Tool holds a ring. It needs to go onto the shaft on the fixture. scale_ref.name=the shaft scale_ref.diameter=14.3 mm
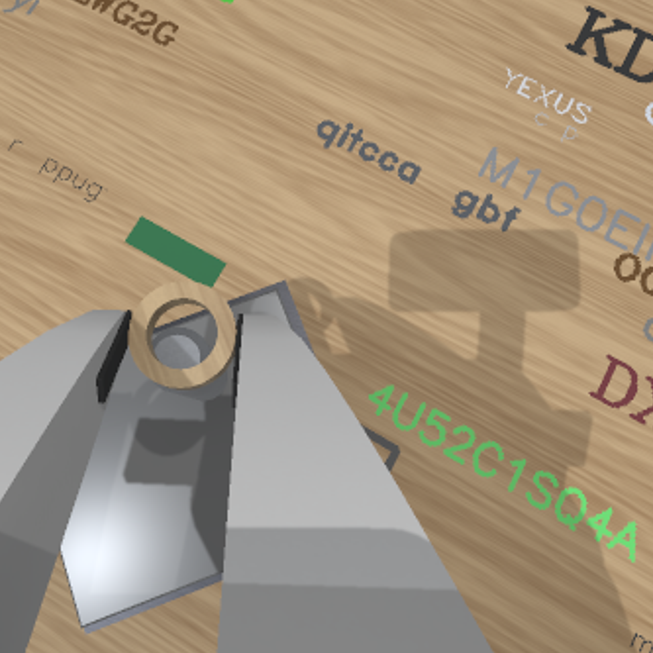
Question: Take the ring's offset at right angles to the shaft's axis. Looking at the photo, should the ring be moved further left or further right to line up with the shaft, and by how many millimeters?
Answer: Further left, 2 mm

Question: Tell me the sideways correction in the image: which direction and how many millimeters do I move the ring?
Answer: Left, 2 mm

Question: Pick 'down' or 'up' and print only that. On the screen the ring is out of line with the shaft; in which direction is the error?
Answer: up

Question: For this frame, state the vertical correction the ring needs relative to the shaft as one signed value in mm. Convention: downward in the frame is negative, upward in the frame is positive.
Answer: -4 mm

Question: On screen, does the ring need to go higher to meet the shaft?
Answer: No
